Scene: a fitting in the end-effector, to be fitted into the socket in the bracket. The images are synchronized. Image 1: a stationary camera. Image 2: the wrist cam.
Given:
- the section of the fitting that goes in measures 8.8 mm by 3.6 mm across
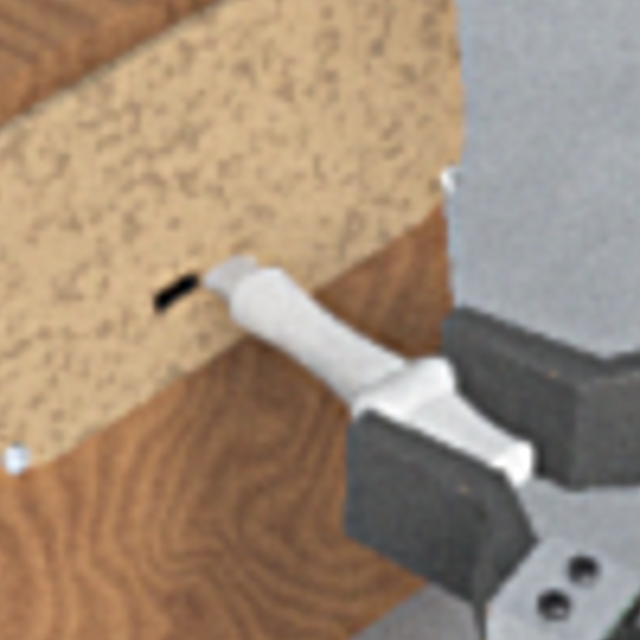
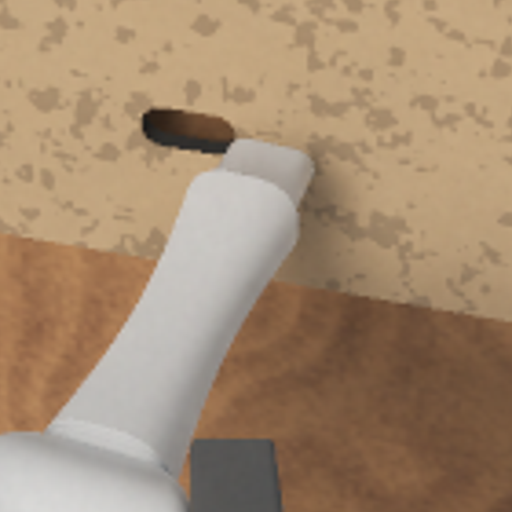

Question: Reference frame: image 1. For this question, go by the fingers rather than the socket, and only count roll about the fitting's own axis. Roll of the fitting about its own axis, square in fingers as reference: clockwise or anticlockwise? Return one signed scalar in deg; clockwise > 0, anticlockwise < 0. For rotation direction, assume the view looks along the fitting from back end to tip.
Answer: 1
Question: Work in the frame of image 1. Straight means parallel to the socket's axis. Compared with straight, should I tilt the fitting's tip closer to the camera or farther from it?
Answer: Closer to the camera.
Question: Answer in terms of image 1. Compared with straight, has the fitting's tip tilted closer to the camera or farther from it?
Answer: Farther from the camera.
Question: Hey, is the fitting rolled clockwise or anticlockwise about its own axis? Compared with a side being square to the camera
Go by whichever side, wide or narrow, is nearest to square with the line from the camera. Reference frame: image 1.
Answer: clockwise
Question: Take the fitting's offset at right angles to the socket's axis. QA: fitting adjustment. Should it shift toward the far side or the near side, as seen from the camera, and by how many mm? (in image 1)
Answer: Near side, 6 mm
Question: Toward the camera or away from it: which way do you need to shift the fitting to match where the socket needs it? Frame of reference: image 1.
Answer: Toward
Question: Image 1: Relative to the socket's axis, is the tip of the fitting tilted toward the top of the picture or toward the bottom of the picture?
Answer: up
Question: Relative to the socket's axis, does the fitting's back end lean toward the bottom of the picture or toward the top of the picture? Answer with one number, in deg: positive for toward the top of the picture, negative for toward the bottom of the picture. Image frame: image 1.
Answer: -5
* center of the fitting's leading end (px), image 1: [225, 271]
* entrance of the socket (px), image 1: [176, 291]
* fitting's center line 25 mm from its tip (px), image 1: [317, 340]
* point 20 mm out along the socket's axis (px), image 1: [259, 340]
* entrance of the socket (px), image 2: [188, 131]
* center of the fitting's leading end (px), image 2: [272, 158]
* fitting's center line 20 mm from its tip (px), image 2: [202, 289]
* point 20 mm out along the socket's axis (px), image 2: [133, 260]
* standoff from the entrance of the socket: 2 mm
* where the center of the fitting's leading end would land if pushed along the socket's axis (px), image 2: [276, 147]
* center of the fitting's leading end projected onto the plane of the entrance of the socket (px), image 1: [217, 266]
